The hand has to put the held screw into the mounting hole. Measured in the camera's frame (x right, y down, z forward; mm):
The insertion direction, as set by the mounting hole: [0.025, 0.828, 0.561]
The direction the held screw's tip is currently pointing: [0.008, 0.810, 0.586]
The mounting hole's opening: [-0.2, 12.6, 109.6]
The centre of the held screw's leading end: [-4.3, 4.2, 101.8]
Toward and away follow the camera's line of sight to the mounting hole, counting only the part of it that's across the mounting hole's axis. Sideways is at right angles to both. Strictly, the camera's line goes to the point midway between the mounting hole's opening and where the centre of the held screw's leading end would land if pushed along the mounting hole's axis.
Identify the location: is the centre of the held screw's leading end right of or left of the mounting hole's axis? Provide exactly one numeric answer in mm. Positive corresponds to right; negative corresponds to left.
-3.9
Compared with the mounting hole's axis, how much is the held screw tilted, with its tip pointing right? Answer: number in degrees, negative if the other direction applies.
-1
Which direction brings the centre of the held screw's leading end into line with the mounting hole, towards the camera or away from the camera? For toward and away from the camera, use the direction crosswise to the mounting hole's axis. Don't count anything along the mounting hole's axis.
Away
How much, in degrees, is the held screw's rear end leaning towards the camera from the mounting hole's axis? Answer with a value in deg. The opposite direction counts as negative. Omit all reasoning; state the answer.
2
